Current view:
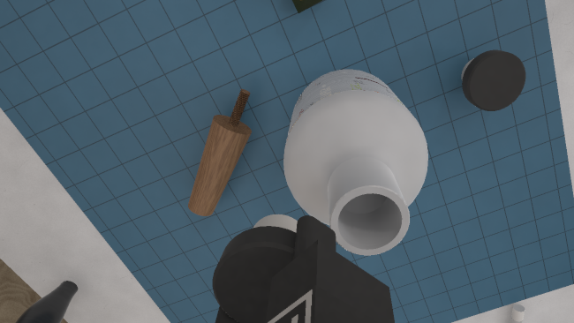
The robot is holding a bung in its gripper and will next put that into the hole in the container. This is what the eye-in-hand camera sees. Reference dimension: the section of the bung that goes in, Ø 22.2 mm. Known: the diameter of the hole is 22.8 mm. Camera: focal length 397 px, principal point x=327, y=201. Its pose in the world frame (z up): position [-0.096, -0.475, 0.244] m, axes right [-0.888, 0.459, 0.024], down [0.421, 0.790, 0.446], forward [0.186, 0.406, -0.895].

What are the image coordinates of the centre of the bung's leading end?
x=279, y=239
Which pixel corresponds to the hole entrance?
x=369, y=222
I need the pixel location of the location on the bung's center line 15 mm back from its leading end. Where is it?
x=273, y=263
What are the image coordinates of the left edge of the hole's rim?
x=337, y=223
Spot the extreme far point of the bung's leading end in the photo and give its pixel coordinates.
x=281, y=262
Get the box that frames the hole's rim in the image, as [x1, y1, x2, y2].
[337, 193, 402, 249]
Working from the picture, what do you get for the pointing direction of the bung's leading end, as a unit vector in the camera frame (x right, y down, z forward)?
[0.01, -0.42, 0.91]
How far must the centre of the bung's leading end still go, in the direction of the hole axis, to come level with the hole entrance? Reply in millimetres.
4 mm
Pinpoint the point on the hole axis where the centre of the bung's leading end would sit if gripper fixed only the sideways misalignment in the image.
x=371, y=228
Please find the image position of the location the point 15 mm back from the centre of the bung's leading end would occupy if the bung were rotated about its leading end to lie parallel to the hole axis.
x=275, y=264
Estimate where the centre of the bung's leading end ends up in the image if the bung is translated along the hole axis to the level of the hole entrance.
x=280, y=232
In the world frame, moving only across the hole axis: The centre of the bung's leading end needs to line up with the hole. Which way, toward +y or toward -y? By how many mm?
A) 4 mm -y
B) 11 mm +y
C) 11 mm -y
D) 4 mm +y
B
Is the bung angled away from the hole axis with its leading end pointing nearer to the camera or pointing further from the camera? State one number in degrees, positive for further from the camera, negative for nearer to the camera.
2
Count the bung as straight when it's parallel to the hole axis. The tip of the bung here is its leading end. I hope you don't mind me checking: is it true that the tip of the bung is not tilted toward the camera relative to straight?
Yes
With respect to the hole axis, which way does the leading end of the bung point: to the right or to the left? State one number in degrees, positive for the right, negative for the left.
2
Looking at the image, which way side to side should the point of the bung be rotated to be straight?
Left
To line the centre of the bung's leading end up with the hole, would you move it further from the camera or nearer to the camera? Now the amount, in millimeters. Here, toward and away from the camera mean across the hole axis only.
nearer, 3 mm
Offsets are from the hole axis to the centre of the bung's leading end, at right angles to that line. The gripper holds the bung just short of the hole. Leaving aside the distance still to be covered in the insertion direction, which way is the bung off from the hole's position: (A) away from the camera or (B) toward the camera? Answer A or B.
A
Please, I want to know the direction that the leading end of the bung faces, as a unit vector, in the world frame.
[-0.02, 0.04, -1.00]
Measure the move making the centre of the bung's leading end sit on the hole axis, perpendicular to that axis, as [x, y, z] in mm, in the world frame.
[-30.1, 11.3, 0.0]
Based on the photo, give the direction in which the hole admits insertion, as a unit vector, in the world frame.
[0.00, 0.00, -1.00]
